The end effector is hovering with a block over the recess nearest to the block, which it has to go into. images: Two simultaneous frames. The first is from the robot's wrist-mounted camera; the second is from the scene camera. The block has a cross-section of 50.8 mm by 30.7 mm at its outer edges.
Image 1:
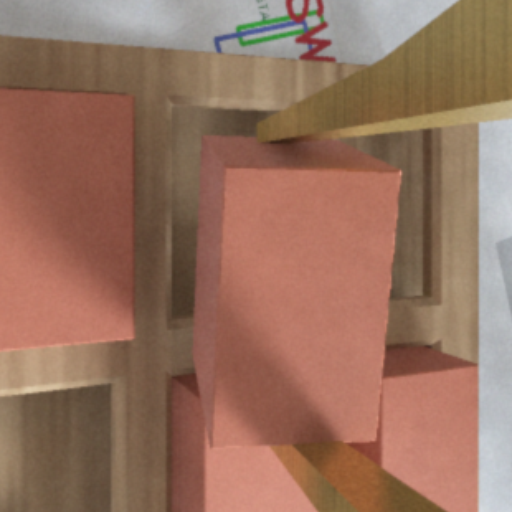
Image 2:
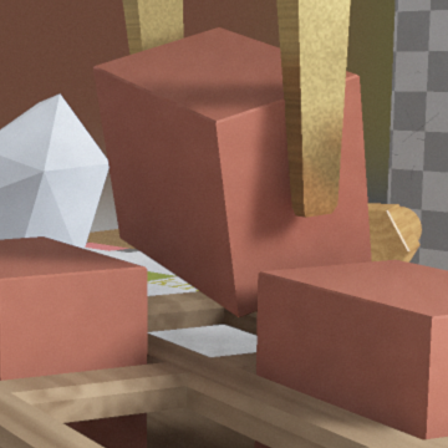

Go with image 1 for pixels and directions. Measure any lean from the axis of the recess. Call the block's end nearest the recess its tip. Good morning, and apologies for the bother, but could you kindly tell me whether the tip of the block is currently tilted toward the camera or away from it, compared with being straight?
Away

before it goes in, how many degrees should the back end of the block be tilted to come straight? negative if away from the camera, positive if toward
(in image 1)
-13°

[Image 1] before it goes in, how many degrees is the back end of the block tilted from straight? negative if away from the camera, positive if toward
+13°

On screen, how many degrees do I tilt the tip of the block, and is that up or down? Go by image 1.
13°, down

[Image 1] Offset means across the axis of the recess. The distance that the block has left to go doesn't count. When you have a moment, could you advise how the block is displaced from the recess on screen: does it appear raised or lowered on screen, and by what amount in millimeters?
Lowered, 7.6 mm
